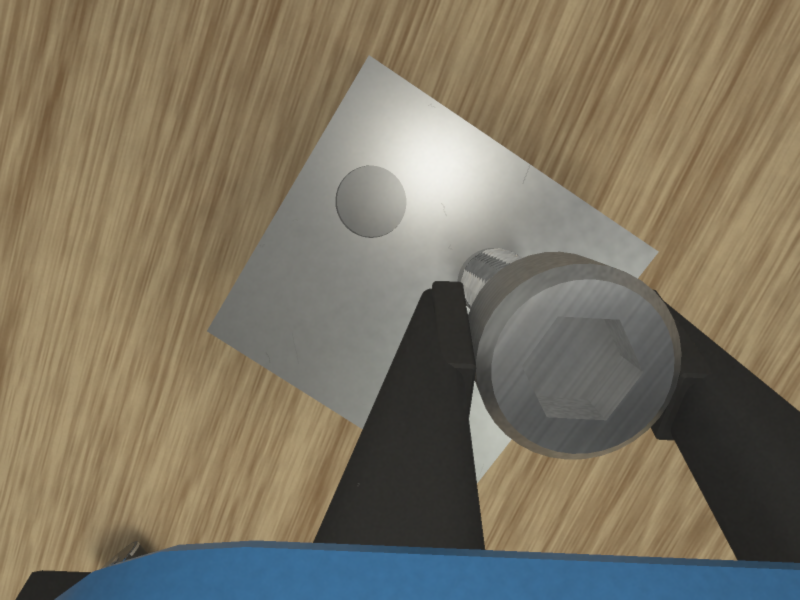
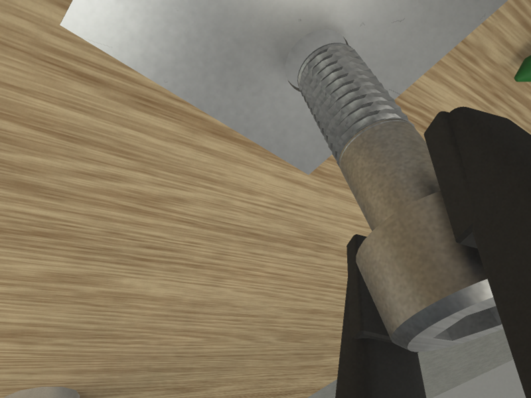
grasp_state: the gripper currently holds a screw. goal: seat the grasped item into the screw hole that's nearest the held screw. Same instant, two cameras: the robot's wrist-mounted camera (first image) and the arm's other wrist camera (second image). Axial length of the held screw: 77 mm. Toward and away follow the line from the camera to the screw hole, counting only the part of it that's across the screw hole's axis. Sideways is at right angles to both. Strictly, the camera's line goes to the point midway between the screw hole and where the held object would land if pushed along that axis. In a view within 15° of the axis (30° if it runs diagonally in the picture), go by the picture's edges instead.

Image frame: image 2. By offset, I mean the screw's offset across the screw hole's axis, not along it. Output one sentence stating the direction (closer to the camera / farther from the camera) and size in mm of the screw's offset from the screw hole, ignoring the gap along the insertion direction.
The screw is 1 mm farther from the camera.
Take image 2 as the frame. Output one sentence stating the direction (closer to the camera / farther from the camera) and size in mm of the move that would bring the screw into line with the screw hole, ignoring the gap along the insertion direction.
Move it 1 mm closer to the camera.
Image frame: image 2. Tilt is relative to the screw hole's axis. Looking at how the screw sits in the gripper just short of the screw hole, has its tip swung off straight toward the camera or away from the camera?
Its tip has swung 4° toward the camera.
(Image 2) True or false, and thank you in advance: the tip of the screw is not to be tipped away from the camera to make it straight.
False
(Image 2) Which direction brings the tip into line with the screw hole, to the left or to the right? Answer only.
left
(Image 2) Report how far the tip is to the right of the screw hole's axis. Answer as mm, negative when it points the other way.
1
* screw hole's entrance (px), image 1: (492, 282)
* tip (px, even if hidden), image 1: (494, 282)
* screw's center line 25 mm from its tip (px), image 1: (512, 299)
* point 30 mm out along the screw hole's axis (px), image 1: (505, 307)
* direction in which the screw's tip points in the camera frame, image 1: [0.01, -0.18, 0.98]
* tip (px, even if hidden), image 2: (327, 72)
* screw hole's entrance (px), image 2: (317, 63)
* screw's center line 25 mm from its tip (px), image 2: (361, 125)
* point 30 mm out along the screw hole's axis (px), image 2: (355, 119)
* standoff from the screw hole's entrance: 6 mm
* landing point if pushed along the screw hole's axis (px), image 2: (321, 63)
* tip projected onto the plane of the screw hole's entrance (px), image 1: (492, 278)
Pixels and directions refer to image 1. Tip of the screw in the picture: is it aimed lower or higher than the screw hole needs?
lower
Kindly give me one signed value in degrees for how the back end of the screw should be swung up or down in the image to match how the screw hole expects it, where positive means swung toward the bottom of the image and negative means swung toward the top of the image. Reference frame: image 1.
+2°
